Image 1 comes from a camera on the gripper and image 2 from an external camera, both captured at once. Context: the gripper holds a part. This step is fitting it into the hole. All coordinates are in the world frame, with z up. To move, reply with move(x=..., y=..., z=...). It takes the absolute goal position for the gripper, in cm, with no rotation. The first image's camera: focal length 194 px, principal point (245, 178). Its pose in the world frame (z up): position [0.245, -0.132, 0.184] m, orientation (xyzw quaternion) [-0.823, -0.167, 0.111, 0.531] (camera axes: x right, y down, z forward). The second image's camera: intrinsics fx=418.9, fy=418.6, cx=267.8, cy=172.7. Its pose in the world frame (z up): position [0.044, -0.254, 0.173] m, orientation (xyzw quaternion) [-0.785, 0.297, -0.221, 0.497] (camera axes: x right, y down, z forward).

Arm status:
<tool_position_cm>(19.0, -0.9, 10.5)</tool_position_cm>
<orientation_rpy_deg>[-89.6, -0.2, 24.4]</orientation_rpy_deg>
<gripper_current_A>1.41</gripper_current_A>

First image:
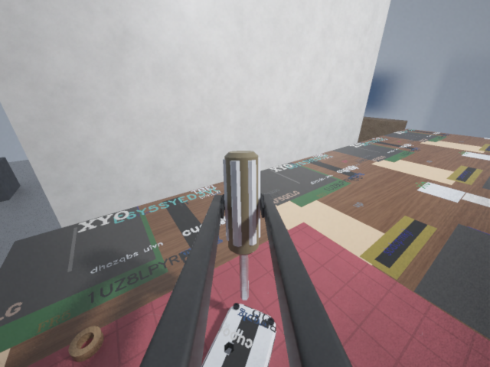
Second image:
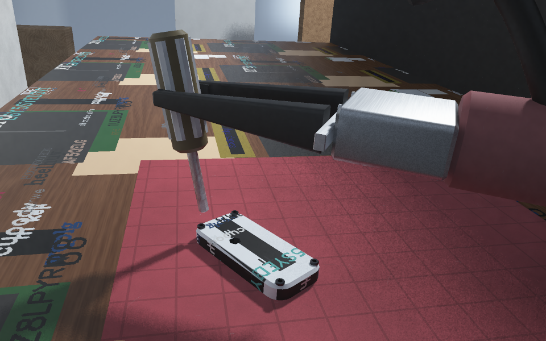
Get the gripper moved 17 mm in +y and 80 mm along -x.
move(x=11.0, y=0.8, z=10.5)
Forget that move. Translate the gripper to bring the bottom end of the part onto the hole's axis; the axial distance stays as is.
move(x=19.2, y=-4.3, z=10.5)
